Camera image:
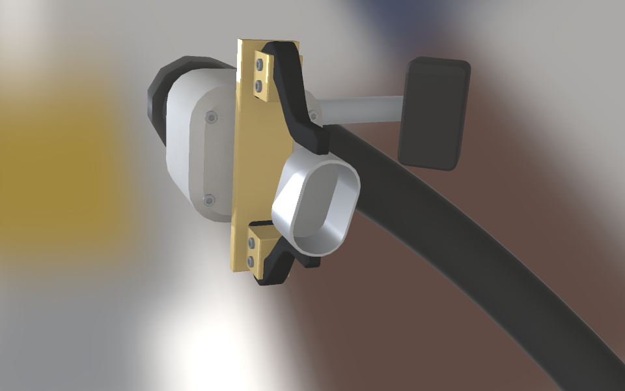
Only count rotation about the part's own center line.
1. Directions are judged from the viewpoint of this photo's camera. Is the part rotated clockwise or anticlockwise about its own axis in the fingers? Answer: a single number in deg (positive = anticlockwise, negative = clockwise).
-13
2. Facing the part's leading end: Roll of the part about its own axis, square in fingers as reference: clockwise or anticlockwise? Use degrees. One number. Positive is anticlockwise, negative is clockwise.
-13
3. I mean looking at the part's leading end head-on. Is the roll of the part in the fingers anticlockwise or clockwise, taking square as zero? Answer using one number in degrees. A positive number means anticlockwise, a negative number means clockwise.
-13
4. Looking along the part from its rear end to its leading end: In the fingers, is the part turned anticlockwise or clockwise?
Anticlockwise
